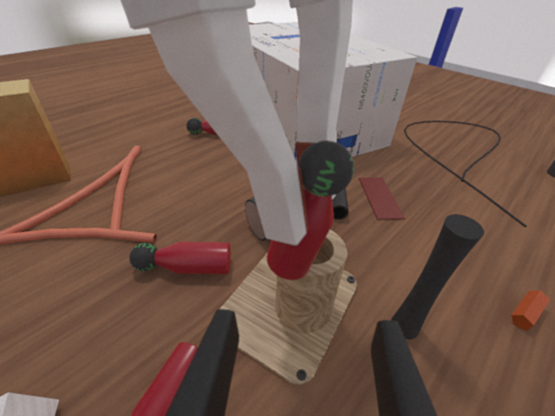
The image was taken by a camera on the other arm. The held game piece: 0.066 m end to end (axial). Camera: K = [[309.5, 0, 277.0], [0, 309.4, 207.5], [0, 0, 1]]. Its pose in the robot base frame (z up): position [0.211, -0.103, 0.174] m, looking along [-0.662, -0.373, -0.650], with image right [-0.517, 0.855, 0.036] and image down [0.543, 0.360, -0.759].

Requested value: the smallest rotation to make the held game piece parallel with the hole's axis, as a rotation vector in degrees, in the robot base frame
[11, 0, 0]
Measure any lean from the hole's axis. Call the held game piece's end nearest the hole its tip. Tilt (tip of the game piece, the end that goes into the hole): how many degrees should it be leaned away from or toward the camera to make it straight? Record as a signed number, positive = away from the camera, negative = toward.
-4°
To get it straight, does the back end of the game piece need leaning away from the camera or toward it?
Away from the camera
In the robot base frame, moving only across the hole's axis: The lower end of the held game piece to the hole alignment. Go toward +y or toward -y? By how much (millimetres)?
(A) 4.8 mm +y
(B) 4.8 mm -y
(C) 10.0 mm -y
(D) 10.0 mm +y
A
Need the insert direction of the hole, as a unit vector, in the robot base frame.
[0.00, 0.00, -1.00]
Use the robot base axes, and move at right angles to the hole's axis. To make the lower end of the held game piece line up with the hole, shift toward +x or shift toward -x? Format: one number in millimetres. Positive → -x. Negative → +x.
16.8
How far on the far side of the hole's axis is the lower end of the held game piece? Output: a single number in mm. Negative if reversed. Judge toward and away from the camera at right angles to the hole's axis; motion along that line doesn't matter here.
-13.7
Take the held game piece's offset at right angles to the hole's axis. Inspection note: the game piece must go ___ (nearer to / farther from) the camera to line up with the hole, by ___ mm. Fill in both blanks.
Farther from, 13.7 mm
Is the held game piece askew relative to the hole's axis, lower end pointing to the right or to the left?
Left
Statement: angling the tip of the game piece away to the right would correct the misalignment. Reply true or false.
true
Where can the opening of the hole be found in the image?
x=312, y=247
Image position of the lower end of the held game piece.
x=288, y=260
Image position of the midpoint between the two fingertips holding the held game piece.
x=305, y=212
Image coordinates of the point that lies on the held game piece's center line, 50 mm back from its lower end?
x=320, y=182
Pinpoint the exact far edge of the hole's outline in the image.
x=314, y=232
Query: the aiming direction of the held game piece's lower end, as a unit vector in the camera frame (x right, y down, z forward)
[-0.20, 0.68, 0.71]
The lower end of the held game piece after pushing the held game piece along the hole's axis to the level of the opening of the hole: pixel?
x=288, y=265
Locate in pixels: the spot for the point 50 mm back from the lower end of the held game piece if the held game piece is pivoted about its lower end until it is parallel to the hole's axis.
x=296, y=172
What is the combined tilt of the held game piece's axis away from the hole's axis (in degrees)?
11°
